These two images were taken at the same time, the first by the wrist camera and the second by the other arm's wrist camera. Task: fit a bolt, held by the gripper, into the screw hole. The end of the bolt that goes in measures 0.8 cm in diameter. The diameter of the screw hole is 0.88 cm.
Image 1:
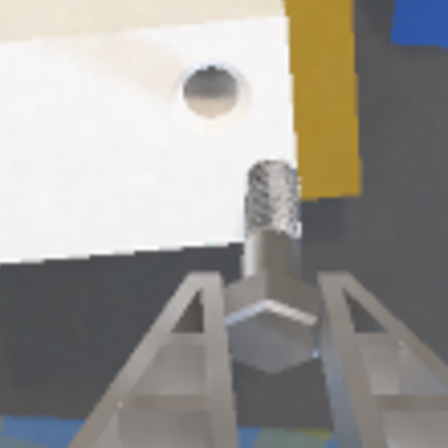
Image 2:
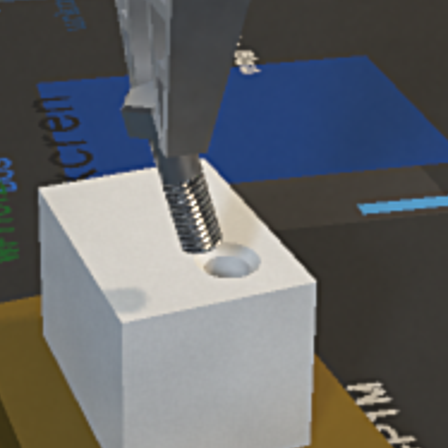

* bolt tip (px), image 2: (202, 243)
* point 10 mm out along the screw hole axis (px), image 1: (214, 127)
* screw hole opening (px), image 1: (211, 97)
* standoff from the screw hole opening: 9.9 mm
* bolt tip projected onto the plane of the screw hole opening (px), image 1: (266, 144)
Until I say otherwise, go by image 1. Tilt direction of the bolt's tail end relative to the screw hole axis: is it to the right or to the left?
left
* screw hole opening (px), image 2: (227, 259)
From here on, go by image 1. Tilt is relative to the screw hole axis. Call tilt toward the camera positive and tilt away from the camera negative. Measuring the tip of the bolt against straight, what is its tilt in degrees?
+14°
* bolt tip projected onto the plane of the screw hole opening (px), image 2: (201, 291)
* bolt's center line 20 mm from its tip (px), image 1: (271, 279)
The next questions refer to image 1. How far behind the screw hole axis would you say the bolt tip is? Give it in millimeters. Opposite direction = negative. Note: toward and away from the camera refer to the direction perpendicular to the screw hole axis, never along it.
+9.2
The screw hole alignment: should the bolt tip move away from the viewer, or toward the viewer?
toward
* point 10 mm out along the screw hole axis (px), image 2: (228, 213)
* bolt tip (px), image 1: (272, 175)
